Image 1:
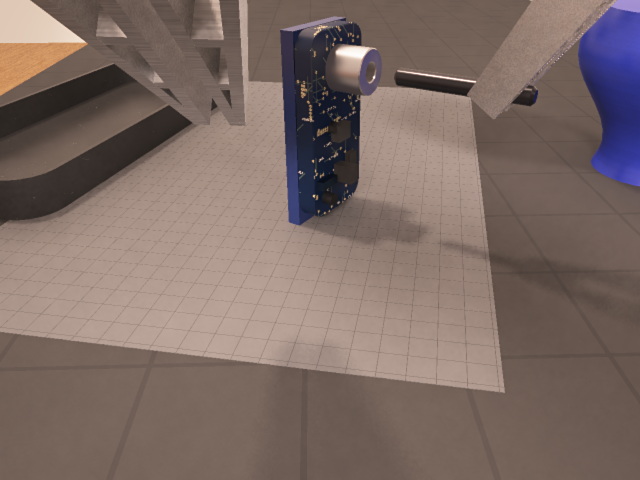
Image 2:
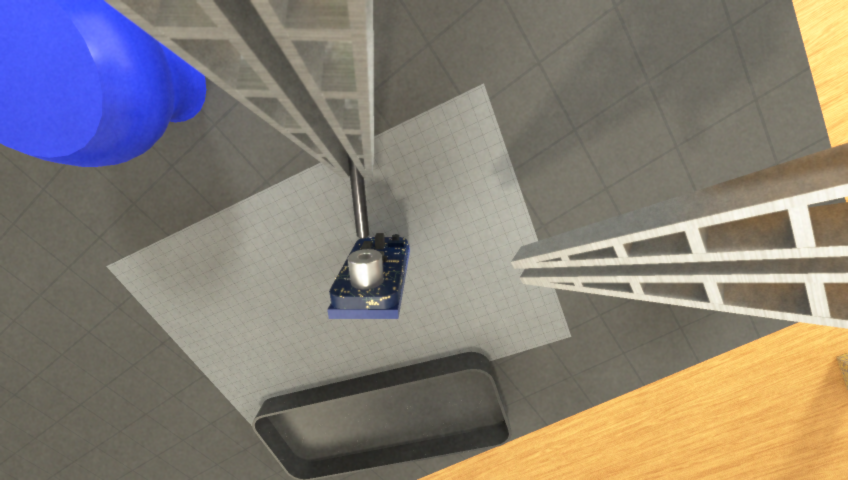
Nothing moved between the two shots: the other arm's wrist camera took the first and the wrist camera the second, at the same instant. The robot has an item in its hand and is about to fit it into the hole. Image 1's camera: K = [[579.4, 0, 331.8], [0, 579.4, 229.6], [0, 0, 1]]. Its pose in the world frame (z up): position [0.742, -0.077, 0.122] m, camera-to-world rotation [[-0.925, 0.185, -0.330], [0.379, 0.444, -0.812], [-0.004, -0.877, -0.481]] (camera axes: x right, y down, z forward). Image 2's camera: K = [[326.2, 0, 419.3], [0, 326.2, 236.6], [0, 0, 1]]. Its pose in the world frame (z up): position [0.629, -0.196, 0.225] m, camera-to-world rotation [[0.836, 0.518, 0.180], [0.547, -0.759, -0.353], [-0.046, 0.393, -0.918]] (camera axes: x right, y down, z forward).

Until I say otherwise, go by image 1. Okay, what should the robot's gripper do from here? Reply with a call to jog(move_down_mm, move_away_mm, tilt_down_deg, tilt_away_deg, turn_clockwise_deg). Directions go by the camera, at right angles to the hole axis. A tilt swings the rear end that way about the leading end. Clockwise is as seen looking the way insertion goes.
jog(-0.1, 0.3, 0, 0, 0)
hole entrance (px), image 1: (371, 72)
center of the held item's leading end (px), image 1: (396, 76)
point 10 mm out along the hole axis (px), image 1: (393, 75)
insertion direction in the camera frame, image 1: [-0.84, -0.26, 0.48]
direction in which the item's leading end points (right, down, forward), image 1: [-0.84, -0.26, 0.48]
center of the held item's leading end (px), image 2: (363, 236)
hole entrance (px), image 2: (364, 256)
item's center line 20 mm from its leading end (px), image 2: (359, 200)
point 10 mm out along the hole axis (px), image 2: (363, 239)
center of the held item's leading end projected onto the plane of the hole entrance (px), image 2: (365, 256)
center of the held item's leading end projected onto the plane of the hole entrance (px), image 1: (370, 72)
